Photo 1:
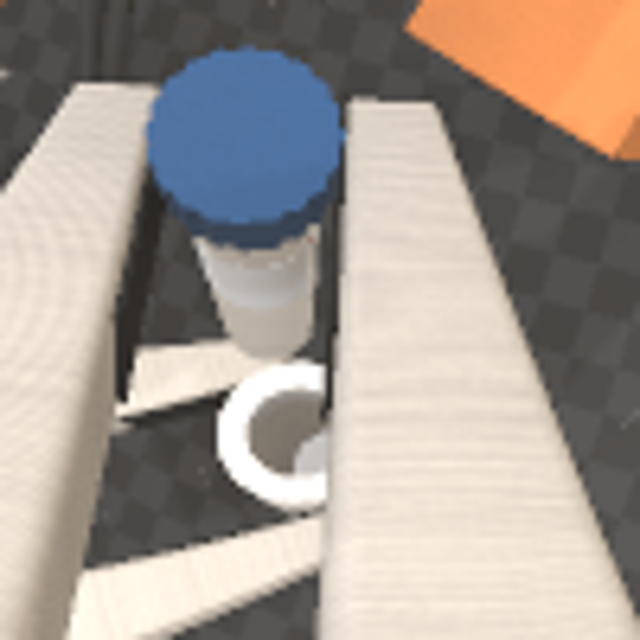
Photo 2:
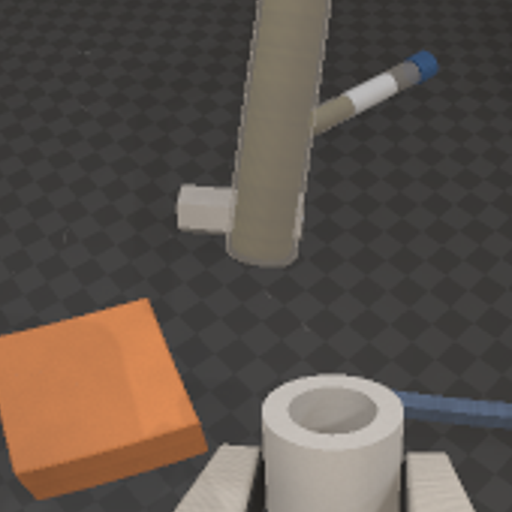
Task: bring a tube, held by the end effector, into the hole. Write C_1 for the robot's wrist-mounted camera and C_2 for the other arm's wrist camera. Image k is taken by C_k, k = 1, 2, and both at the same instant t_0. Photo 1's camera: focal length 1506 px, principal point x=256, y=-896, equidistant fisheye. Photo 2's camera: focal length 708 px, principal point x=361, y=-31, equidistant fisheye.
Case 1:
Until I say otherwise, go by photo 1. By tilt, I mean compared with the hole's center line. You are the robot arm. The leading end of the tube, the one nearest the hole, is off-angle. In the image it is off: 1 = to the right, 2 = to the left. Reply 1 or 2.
2
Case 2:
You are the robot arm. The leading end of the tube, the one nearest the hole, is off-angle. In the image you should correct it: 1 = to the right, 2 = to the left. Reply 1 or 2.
1
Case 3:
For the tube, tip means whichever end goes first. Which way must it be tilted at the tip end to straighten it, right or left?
right
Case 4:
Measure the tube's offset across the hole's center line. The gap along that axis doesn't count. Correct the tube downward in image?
Yes
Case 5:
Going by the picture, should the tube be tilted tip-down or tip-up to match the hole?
tip-down
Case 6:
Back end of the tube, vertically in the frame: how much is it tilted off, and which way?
5°, down
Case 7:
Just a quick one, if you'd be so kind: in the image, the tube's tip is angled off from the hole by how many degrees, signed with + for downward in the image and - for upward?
-5°
